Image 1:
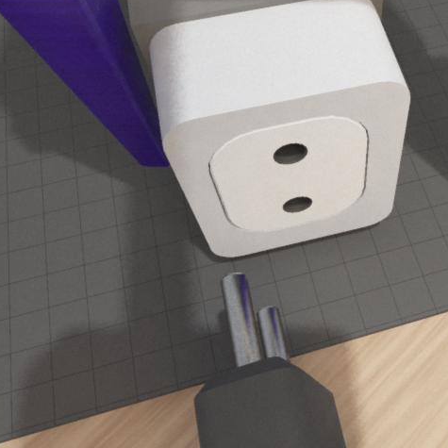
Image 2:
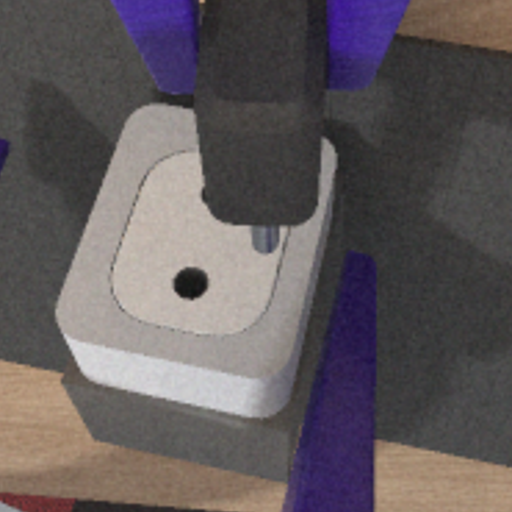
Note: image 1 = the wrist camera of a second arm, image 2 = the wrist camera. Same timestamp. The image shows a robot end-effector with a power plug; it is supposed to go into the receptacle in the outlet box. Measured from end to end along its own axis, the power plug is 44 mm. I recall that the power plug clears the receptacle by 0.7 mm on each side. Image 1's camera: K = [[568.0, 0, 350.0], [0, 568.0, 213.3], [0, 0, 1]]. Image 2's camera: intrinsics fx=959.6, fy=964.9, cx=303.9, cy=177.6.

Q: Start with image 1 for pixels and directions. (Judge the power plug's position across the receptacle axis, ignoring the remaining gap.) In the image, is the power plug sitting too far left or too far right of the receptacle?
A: Left
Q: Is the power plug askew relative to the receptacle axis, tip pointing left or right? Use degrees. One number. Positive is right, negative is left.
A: 0
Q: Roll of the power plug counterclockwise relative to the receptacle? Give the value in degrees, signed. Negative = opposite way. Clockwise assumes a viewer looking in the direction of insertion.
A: 10
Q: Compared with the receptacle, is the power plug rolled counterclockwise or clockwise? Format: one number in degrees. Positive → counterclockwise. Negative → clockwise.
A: 10
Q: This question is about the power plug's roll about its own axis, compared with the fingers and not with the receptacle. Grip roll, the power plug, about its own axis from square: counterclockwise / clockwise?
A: clockwise
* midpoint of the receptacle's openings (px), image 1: [294, 181]
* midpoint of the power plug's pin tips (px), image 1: [251, 294]
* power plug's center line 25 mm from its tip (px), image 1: [280, 439]
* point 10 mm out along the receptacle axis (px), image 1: [305, 224]
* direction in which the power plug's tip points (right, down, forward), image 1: [-0.26, -0.85, 0.46]
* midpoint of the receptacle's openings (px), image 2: [204, 237]
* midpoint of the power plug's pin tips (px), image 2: [268, 192]
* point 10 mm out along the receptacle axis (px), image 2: [200, 210]
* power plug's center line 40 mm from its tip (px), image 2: [264, 34]
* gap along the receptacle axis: 21.3 mm
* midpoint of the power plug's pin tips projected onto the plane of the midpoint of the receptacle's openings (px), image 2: [269, 251]
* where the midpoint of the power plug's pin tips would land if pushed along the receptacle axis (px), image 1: [231, 194]
